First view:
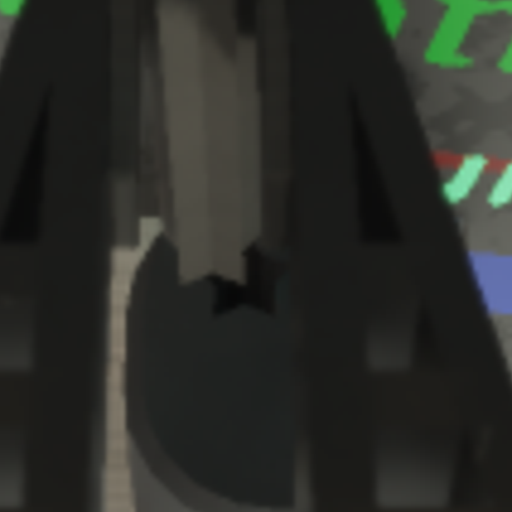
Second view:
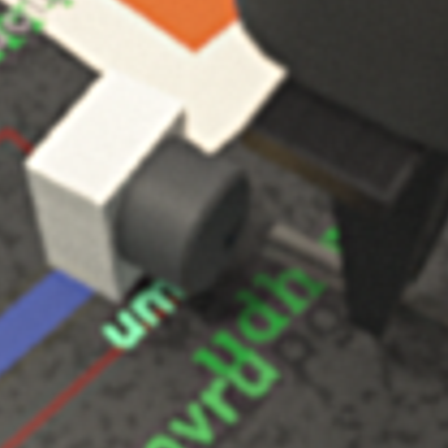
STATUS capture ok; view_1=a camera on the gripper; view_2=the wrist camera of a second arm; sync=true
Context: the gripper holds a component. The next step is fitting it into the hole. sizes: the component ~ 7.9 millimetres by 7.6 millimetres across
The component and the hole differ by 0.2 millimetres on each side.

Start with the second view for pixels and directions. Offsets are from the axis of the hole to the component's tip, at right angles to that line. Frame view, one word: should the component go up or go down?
down
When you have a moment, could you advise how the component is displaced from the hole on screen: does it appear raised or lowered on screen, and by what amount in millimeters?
Raised, 3.5 mm
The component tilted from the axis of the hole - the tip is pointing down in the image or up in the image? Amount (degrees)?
Down, 1°
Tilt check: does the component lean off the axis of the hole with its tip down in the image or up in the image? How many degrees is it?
Down, 1°
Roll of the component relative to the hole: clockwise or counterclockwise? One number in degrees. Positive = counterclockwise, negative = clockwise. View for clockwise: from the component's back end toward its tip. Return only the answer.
0
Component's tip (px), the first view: (211,246)
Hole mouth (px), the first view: (244,277)
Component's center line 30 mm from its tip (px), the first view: (199,21)
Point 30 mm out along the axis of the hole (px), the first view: (252,76)
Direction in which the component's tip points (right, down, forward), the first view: [0.03, 0.57, 0.82]
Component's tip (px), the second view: (271,238)
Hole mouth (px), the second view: (232,235)
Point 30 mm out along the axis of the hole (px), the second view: (340,291)
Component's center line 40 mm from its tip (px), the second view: (421,311)
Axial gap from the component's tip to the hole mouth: 9.2 mm
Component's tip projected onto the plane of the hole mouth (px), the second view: (238,221)
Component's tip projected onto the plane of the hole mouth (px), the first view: (211,301)
